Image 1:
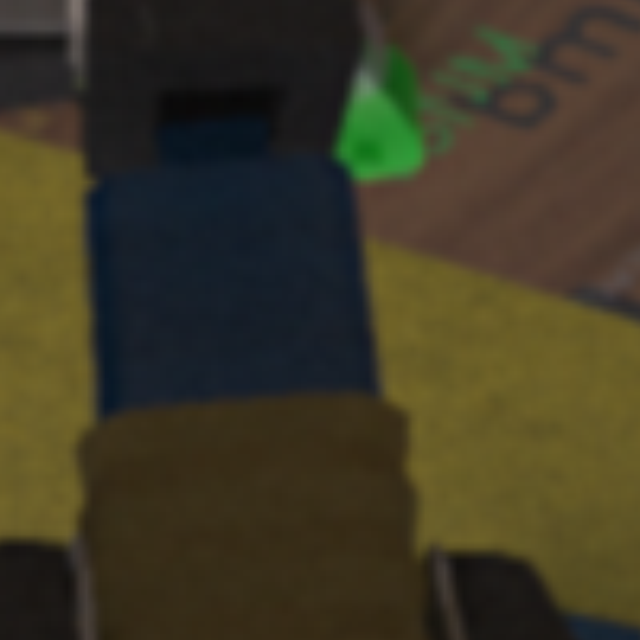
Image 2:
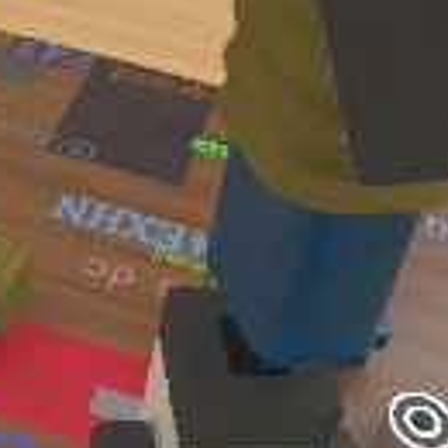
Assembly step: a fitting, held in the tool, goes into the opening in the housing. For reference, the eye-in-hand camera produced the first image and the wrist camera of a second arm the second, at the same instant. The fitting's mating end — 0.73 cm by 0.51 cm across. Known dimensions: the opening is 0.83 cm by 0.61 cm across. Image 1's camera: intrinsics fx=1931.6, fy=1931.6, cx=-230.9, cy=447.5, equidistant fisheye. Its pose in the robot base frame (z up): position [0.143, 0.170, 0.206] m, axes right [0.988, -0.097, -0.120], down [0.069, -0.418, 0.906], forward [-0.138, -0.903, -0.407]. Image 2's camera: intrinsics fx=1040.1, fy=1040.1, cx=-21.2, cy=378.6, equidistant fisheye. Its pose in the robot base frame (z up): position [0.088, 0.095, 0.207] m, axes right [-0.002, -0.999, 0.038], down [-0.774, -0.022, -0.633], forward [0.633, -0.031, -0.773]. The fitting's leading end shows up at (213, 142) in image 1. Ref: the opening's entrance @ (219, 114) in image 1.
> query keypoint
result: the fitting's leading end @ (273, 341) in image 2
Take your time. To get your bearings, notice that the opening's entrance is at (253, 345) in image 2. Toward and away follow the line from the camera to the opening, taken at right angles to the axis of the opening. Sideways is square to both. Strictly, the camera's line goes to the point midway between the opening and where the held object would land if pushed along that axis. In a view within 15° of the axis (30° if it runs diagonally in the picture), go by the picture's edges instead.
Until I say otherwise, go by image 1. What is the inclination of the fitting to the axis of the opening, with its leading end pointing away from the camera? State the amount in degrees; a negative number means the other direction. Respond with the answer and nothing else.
0.0
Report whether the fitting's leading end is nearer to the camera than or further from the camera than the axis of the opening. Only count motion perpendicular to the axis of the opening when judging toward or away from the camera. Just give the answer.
further
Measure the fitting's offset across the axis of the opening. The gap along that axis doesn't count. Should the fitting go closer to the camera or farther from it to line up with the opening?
Closer
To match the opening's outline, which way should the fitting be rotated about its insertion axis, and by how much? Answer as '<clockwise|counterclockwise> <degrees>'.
clockwise 9.3
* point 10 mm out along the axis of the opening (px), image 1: (233, 246)
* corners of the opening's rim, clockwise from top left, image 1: (159, 88), (287, 87), (275, 140), (152, 141)
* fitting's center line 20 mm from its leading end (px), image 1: (240, 416)
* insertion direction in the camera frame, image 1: [0.02, -0.91, 0.42]
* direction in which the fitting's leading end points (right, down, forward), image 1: [0.02, -0.91, 0.42]
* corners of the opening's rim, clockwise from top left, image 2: (216, 316), (273, 318), (291, 376), (231, 374)
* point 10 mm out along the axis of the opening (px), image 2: (276, 267)
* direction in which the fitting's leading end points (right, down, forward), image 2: [-0.04, 0.70, 0.71]
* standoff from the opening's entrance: 1 mm
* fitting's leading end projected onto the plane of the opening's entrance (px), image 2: (271, 348)
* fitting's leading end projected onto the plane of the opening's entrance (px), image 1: (211, 130)
